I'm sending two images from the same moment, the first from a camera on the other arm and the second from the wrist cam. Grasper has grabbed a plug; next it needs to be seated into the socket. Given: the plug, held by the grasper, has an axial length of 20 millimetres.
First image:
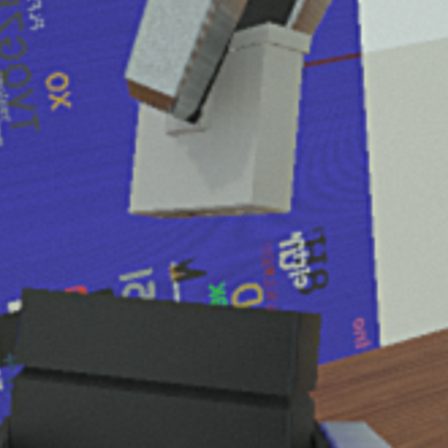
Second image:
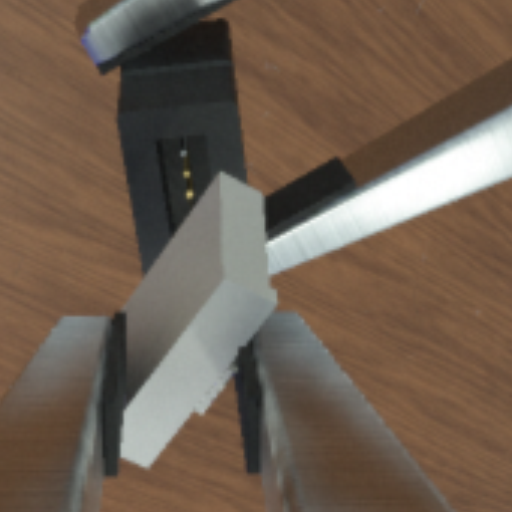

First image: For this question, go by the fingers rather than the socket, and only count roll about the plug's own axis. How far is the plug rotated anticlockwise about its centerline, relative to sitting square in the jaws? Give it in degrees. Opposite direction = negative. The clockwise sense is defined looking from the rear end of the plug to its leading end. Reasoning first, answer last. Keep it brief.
Across its leading end, its midline runs from (185, 210) to (222, 216)
Square in the fingers, that would run from (194, 210) to (212, 216)
So it's rolled about 31° clockwise
=> -31
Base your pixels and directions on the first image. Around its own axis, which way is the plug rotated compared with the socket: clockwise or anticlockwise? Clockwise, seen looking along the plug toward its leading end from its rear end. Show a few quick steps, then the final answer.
Across its leading end, its midline runs from (185, 210) to (222, 216)
Matched to the socket, that would run from (197, 210) to (210, 216)
So it's rolled about 37° clockwise
=> Clockwise
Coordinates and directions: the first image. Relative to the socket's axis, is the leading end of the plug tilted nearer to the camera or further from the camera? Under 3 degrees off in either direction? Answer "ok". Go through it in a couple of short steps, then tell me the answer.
Leading end at (204, 213)
10 mm back along its center line: (211, 130)
If it were straight, that would be at (211, 129)
The difference has a component of 0.3 px further from the camera
At about 1.41 px/mm, that's 0.3 / 1.41 = 0.2 mm
Its rear end leans asin(0.2 / 10) = 1° that way, so its leading end points nearer to the camera
=> ok
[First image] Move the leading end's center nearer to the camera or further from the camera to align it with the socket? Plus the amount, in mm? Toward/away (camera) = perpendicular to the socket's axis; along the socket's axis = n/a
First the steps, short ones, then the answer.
The first image: leading end at (204, 213), socket at (173, 300)
The second image: leading end at (186, 255), socket at (192, 221)
Let g be the gap along the axis, d the offset away from the first image's camera, and s the offset to the right in the first image
s ≈ 2.7 mm
In the first image it looks 10.5 mm out along the axis: 1.0 g = 10.5
In the second image it looks -0.8 mm across the axis (right is positive): -0.92 d - 0.39 s = -0.8
Solving: g = 10.5 mm, d = -0.3 mm
=> 0.3 mm further
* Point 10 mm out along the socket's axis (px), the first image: (180, 215)
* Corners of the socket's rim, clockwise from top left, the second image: (155, 139), (205, 134), (227, 296), (180, 301)
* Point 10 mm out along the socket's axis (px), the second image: (193, 271)
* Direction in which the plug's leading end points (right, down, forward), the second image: [0.02, -0.47, 0.88]
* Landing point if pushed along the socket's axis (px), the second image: (185, 203)
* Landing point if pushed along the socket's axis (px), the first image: (196, 302)
